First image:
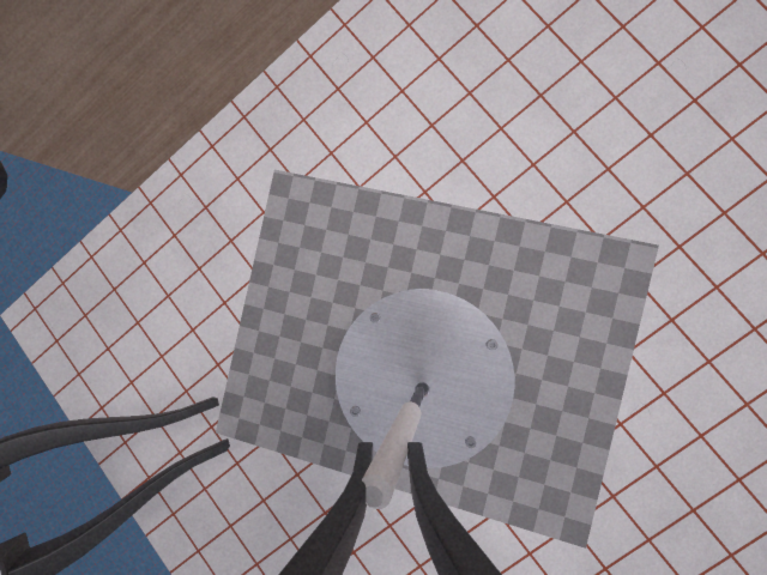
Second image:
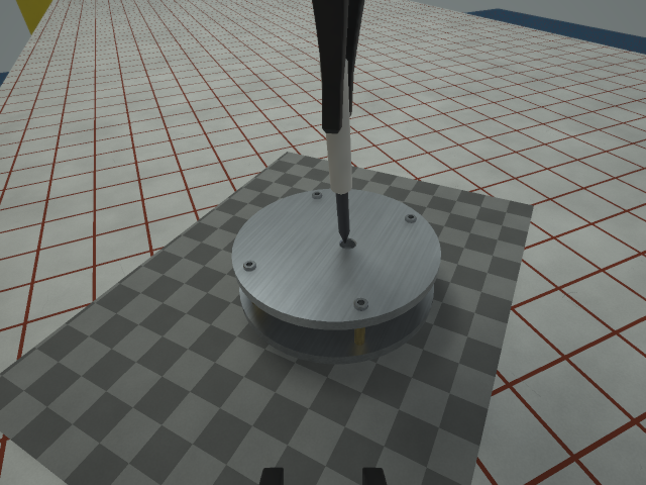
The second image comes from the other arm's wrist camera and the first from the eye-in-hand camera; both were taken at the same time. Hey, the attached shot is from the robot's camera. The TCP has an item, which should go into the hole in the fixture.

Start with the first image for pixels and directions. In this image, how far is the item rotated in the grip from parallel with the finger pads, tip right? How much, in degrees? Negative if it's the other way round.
15
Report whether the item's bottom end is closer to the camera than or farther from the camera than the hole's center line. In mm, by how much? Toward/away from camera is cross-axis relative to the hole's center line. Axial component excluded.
Closer, 1.5 mm
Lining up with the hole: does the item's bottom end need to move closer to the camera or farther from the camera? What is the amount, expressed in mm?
Farther, 1.5 mm
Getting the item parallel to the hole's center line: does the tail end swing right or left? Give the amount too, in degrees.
Right, 8 degrees
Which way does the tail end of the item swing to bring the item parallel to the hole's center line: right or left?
Right
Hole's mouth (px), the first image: (422, 389)
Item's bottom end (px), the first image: (422, 387)
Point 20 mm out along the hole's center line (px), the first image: (422, 403)
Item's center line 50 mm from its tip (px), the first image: (405, 424)
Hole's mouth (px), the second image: (347, 243)
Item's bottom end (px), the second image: (345, 242)
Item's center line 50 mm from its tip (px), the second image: (339, 163)
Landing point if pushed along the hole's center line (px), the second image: (345, 243)
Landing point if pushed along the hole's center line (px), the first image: (422, 386)
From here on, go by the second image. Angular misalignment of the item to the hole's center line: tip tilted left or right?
Right
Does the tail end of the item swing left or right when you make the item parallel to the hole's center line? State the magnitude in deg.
Right, 3 degrees
